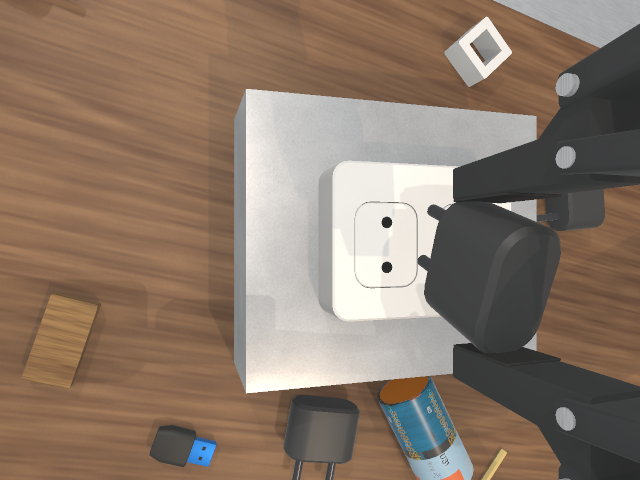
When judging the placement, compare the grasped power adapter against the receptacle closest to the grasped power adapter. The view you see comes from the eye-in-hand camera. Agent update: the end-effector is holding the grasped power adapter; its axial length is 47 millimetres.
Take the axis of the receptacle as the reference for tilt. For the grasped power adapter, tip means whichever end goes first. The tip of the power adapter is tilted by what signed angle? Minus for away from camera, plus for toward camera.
+4°
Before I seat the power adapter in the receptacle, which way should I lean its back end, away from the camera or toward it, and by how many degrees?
Toward the camera, by 4 degrees.
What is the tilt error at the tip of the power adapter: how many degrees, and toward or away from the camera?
4° toward the camera
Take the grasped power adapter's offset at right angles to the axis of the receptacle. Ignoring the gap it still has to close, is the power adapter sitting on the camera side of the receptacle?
No
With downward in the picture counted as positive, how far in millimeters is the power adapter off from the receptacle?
-3.8 mm
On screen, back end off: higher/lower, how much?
Lower, 21°
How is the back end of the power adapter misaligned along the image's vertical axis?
Tilted down
